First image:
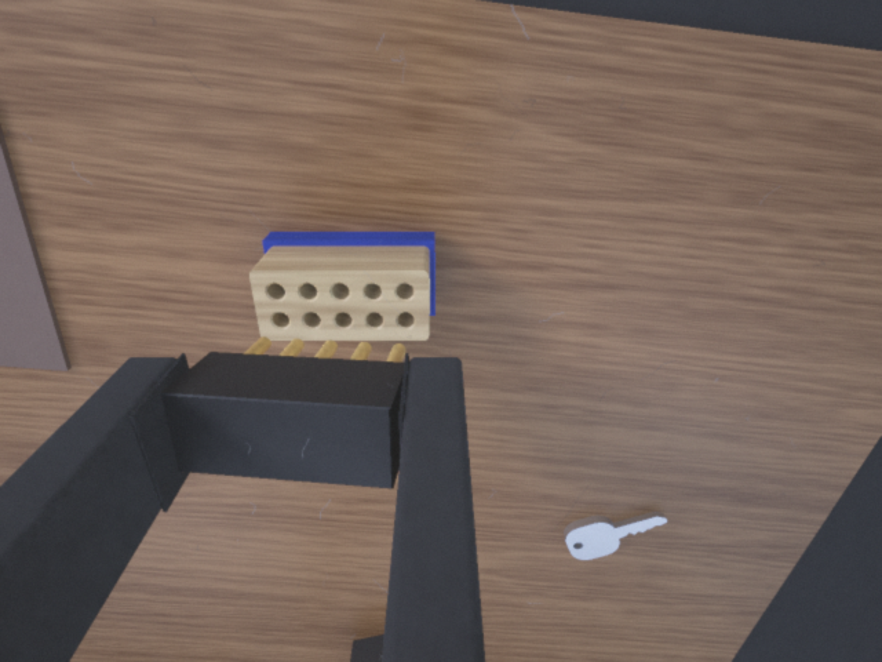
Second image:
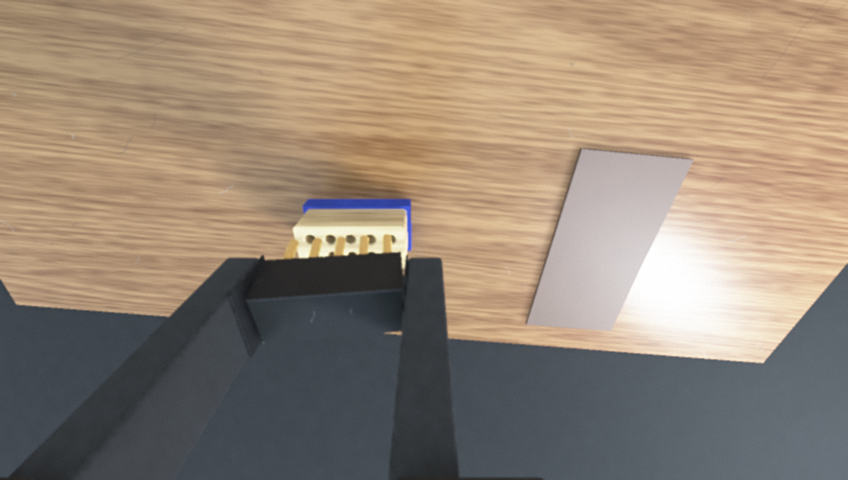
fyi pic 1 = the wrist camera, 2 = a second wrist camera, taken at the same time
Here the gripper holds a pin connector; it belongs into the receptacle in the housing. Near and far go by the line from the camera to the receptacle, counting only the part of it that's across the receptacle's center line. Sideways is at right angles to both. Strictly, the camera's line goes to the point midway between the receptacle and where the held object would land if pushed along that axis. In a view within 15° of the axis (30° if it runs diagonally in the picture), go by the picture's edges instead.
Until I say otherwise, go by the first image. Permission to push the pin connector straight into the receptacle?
No. Swing the pin connector's tail end 8 degrees to the right and 3 degrees further from the camera, pivoting on its leading end. Shift the pin connector 2 mm to the left and 7 mm nearer to the camera. Then push it straight in.
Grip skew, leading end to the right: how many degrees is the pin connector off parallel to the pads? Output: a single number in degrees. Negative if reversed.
6
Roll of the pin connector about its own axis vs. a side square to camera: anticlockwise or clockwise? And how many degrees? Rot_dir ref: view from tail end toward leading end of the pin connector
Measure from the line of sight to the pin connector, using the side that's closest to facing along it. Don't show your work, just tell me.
Anticlockwise, 34 degrees
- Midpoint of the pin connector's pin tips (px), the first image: (332, 361)
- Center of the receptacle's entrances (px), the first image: (341, 306)
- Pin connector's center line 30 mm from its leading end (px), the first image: (282, 435)
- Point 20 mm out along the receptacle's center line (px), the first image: (326, 347)
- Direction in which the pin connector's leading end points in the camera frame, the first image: [0.11, -0.38, 0.92]
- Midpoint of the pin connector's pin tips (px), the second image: (342, 249)
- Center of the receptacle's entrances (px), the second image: (351, 248)
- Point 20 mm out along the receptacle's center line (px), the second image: (339, 276)
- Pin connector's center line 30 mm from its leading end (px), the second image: (332, 311)
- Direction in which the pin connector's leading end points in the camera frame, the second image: [-0.11, -0.56, 0.82]
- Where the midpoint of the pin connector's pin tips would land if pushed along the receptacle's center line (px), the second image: (350, 231)
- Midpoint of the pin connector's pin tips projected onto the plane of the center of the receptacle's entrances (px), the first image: (342, 333)
